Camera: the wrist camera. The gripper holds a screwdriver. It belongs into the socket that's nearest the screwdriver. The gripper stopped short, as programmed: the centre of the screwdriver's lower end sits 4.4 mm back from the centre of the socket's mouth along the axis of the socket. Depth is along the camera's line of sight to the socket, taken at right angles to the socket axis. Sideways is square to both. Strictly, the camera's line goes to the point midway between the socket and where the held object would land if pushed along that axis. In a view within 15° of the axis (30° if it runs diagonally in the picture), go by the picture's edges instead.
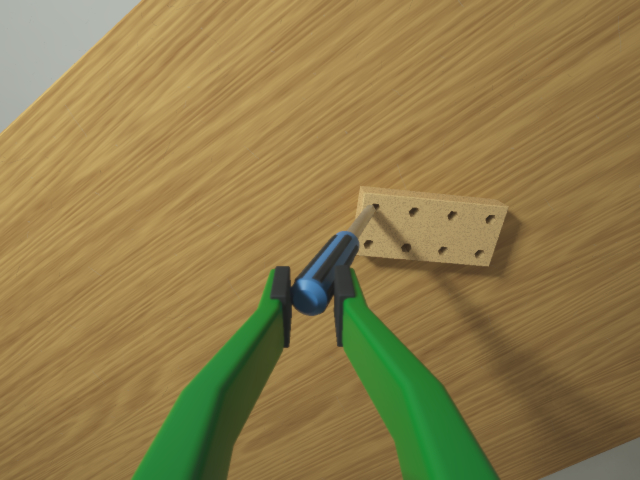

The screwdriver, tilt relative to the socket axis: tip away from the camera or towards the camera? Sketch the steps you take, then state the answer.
Tip at (370, 209)
50 mm back along its center line: (357, 227)
If it were straight, that would be at (382, 232)
The difference has a component of 14.7 px towards the camera
At about 1.37 px/mm, that's 14.7 / 1.37 = 10.7 mm
Its back end leans asin(10.7 / 50) = 12° that way, so its tip points away from the camera
=> Away

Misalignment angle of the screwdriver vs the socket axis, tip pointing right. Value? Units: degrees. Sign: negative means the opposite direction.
15

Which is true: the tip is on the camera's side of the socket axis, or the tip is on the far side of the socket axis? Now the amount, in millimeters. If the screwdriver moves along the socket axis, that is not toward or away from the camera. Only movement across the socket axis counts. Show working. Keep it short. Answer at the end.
Tip at (370, 209), socket at (375, 208)
Gap along the axis ≈ 4.4 mm
Pushed straight in, it lands at (369, 207)
Its miss has a component of 3.5 px towards the camera
Scale that way ≈ 1.15 px/mm
Offset = 3.5 / 1.15 = 3.0 mm
=> Camera's side, 3.0 mm

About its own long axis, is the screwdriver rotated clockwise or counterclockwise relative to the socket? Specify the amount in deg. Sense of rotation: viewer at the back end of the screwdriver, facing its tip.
Counterclockwise, 6°

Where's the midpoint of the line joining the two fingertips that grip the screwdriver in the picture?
(312, 290)

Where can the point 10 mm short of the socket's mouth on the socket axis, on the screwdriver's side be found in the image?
(377, 212)

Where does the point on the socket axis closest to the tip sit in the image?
(376, 210)
